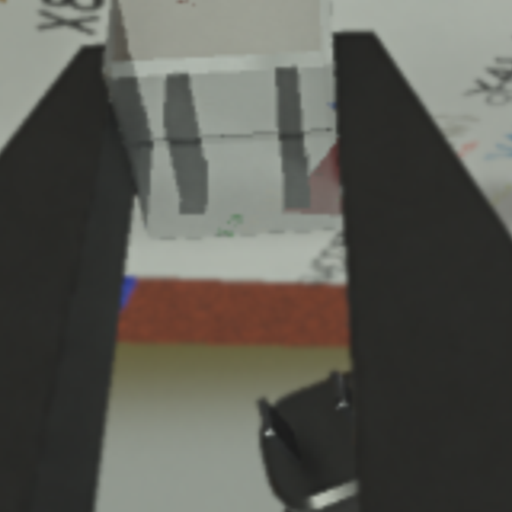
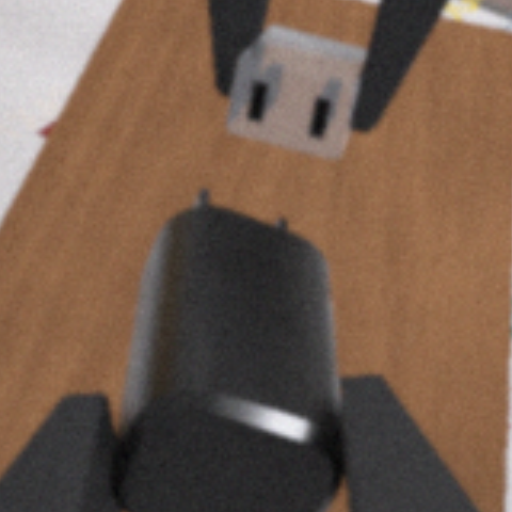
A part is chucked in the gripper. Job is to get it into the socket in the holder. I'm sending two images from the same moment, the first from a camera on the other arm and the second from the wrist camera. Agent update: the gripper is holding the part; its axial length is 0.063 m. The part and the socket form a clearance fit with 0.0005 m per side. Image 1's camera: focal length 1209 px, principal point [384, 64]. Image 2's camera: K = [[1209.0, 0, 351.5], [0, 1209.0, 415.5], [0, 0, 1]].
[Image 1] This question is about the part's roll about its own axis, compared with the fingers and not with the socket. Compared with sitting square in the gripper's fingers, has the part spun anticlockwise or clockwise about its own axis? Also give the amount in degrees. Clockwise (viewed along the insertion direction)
clockwise, 27°
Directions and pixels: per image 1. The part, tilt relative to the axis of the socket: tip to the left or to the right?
left
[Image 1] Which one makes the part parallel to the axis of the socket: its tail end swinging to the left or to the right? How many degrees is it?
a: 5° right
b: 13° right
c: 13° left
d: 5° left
c
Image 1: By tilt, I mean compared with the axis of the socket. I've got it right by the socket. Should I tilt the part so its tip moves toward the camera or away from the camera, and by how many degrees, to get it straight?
Tip away from the camera, 4°
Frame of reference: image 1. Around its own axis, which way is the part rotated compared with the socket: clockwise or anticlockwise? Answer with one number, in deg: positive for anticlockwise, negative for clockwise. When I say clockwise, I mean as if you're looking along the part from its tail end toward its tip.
-13
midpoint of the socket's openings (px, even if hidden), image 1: [245, 184]
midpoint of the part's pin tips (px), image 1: [300, 401]
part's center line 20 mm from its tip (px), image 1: [331, 439]
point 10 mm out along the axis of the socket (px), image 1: [251, 228]
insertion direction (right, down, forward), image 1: [0.00, -0.66, -0.75]
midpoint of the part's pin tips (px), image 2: [237, 219]
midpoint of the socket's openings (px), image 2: [288, 110]
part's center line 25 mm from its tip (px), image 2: [234, 305]
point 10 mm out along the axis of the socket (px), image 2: [278, 124]
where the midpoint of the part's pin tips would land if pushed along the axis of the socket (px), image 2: [306, 113]
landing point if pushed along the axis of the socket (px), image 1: [274, 183]
